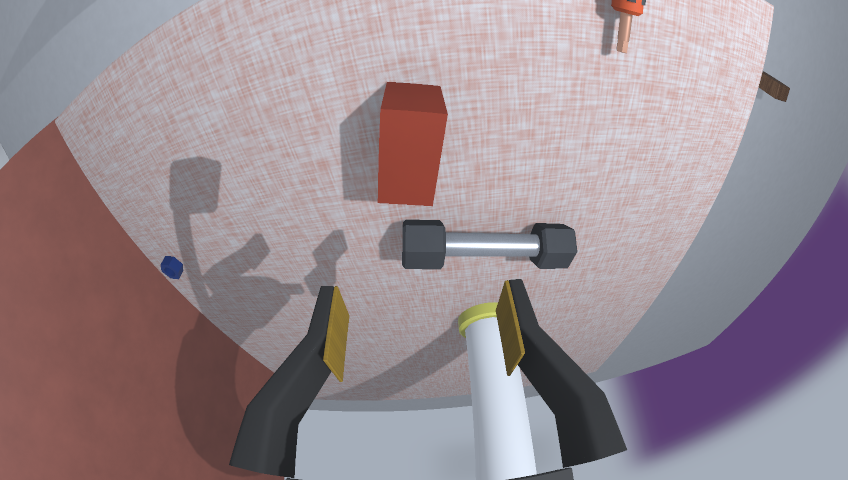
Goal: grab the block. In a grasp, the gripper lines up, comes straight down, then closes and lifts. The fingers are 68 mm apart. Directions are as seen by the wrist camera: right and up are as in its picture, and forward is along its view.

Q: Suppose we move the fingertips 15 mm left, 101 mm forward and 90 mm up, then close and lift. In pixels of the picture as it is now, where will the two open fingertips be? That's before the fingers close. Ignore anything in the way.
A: [359, 158] and [447, 155]

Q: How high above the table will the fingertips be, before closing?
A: 29 mm

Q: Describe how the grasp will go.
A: It's held firmly, and lifts cleanly.

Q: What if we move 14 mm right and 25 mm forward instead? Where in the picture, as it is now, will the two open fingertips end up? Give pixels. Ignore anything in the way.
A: [383, 292] and [515, 287]

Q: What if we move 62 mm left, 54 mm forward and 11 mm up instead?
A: [273, 263] and [375, 261]

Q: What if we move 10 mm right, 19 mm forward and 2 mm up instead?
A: [372, 291] and [509, 285]

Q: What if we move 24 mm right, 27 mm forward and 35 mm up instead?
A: [402, 223] and [531, 219]
